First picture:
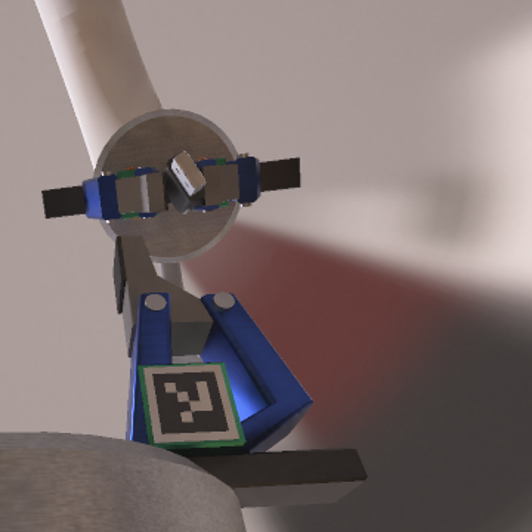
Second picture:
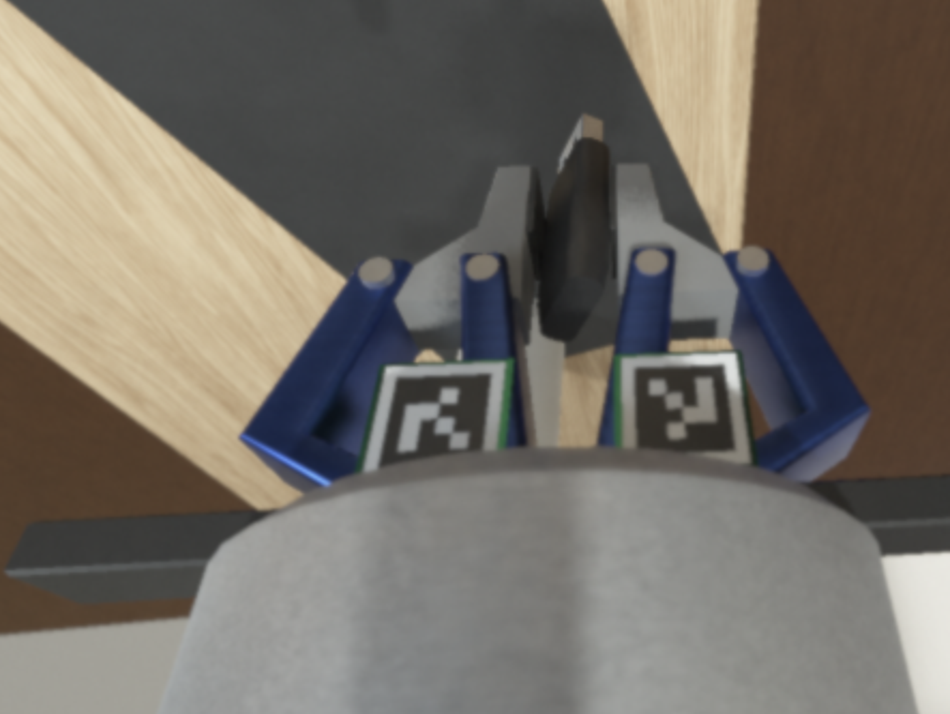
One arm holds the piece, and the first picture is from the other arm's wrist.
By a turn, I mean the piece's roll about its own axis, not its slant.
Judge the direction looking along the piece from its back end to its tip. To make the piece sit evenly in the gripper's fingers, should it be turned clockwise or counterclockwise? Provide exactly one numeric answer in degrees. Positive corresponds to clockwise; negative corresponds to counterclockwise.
-27

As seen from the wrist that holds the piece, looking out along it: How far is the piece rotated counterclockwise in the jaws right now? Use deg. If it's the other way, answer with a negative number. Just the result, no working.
-27

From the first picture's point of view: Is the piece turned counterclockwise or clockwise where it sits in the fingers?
Counterclockwise

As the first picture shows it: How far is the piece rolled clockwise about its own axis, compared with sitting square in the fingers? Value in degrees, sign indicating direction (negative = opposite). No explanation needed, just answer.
-27
